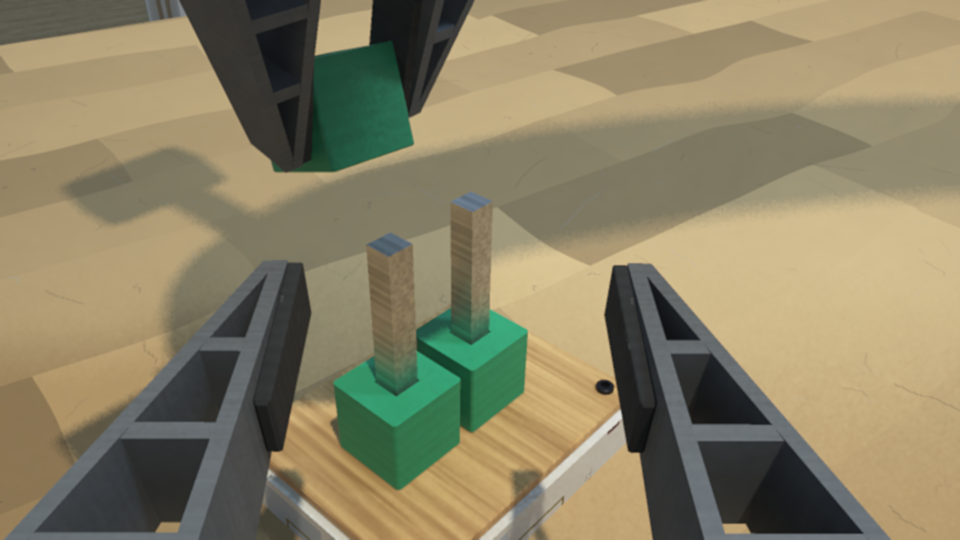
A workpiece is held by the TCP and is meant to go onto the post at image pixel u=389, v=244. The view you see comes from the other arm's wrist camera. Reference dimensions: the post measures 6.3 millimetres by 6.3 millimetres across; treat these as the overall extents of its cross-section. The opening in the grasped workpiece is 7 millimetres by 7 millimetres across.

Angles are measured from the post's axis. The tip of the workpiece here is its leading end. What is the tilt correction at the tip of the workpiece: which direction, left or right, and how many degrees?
Left, 9°
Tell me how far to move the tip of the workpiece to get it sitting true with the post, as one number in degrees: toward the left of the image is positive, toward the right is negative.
9°
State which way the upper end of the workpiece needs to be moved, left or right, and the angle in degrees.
Right, 9 degrees
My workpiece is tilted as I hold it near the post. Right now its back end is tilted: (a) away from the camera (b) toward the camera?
a
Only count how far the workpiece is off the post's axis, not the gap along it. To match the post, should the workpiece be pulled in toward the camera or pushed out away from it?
Pulled in
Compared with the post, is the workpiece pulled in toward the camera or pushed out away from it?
Pushed out
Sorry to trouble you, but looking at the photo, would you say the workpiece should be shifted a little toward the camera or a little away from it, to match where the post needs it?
toward
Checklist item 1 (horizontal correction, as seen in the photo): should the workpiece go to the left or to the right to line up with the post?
Right
